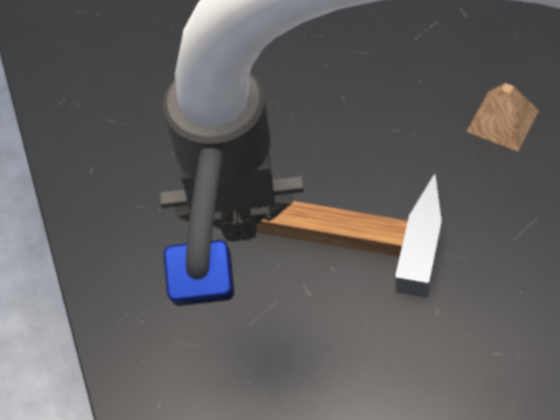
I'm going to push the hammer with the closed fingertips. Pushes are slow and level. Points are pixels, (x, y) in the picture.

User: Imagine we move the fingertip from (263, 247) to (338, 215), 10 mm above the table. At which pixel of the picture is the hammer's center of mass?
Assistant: (412, 242)

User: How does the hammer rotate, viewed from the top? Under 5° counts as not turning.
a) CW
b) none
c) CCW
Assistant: a
